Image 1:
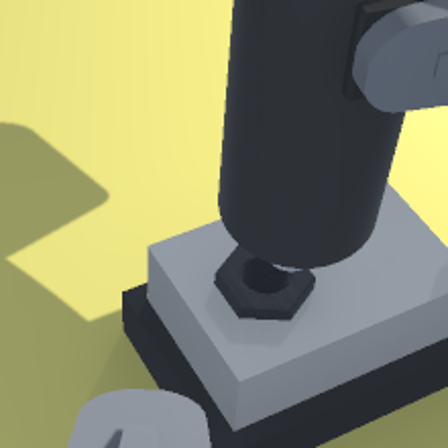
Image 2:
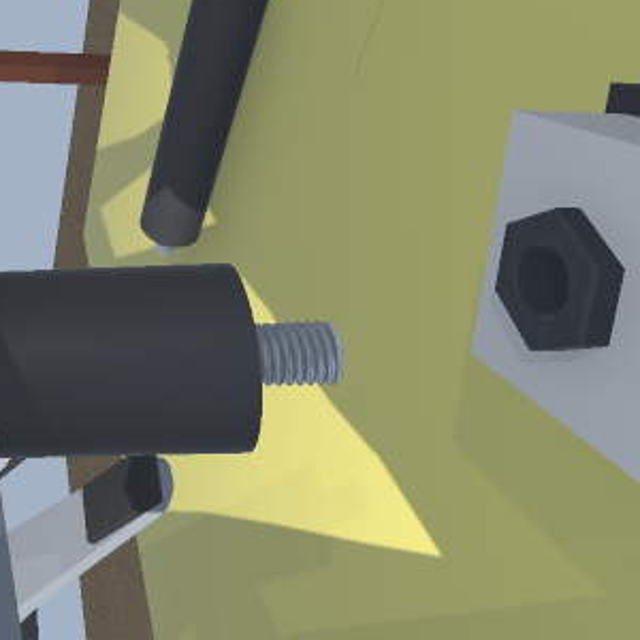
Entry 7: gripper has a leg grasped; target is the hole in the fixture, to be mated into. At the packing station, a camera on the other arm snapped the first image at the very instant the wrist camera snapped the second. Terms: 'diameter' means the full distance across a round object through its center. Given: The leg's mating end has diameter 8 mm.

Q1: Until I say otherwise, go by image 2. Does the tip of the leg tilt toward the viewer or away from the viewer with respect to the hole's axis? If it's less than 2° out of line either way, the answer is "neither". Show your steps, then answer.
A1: If it were straight, the leg would be seen about 65° from end-on
It's seen about 71° from end-on
Its tail end leans 71 - 65 = 6° away from the viewer, so its tip points toward the viewer
Final answer: toward

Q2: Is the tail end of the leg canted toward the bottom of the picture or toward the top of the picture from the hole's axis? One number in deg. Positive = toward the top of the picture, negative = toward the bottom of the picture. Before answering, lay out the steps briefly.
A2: Tip at [332, 352]
30 mm back along its center line: [93, 359]
If it were straight, that would be at [95, 344]
The difference has a component of 16.4 px toward the bottom of the picture
At about 8.14 px/mm, that's 16.4 / 8.14 = 2.0 mm
Its tail end leans asin(2.0 / 30) = 4° that way, so its tip points toward the top of the picture
Final answer: -4

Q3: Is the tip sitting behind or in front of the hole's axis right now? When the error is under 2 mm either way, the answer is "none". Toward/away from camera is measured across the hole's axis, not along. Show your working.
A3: Image 2: tip at [332, 352], hole at [539, 280]
Image 1: tip at [289, 251], hole at [265, 273]
Let g be the gap along the axis, d the offset away from image 2's camera, and s the offset downward in image 2
s ≈ 9.4 mm
In image 2 it looks 22.2 mm out along the axis: 0.82 g + 0.58 d - 0.03 s = 22.2
In image 1 it looks 3.8 mm out along the axis: 0.66 g - 0.65 d - 0.38 s = 3.8
Solving: g = 20.6 mm, d = 9.6 mm
Final answer: behind
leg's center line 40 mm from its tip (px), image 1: [321, 63]
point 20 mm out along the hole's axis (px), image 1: [275, 193]
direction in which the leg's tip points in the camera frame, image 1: [-0.03, 0.56, 0.82]
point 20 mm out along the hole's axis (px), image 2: [371, 274]
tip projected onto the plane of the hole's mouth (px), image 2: [494, 357]
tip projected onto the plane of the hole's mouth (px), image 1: [277, 334]

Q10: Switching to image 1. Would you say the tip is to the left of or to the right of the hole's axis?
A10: right
